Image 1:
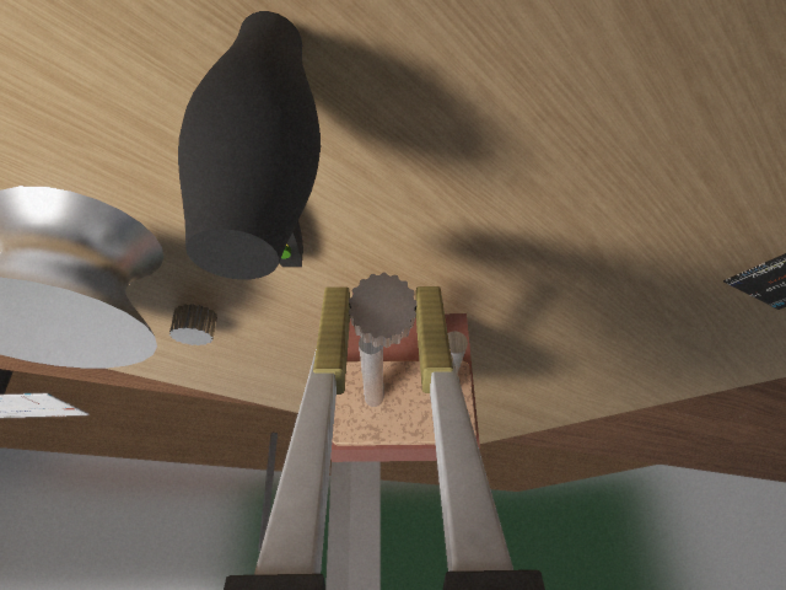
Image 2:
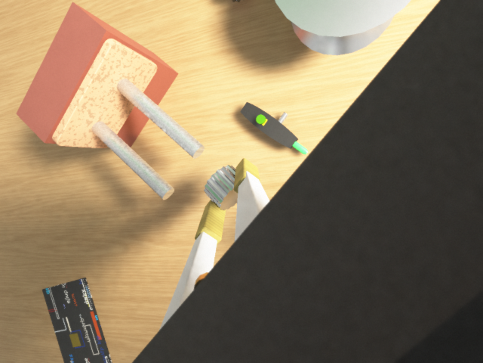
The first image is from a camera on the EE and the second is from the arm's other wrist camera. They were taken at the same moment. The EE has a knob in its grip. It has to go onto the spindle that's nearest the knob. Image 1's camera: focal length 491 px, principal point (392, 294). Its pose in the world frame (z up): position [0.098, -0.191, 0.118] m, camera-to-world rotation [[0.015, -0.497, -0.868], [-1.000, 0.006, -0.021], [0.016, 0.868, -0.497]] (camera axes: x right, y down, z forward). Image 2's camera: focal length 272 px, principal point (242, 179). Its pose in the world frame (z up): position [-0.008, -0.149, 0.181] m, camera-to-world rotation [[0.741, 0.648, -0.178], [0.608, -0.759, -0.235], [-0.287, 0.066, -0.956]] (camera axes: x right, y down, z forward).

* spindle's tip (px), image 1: (371, 343)
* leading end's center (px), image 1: (382, 316)
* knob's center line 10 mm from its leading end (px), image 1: (382, 307)
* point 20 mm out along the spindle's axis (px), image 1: (369, 317)
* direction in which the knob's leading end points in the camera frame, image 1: [-0.02, 0.31, 0.95]
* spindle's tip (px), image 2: (198, 152)
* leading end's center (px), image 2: (219, 179)
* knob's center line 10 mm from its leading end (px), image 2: (231, 192)
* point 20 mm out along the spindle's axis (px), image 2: (226, 176)
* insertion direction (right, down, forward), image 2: [-0.74, -0.65, 0.18]
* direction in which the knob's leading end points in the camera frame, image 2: [-0.66, -0.65, 0.37]
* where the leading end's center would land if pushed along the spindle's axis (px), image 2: (195, 158)
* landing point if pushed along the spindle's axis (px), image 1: (382, 339)

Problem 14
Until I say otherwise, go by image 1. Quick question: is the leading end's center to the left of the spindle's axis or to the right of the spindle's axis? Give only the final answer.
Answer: right

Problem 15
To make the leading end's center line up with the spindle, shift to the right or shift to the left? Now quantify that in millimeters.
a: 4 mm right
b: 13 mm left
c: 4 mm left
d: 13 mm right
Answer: c

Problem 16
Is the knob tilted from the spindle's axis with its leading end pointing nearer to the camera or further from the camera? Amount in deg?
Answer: 12° further

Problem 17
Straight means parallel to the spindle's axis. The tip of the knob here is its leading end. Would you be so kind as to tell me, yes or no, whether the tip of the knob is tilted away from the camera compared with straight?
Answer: Yes

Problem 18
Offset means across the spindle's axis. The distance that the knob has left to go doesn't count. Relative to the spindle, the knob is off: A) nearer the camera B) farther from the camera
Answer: B

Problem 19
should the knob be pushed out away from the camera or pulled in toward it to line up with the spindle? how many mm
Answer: pulled in toward the camera, 1 mm

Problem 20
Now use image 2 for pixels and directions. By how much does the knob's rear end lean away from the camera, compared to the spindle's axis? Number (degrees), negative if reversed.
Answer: -11
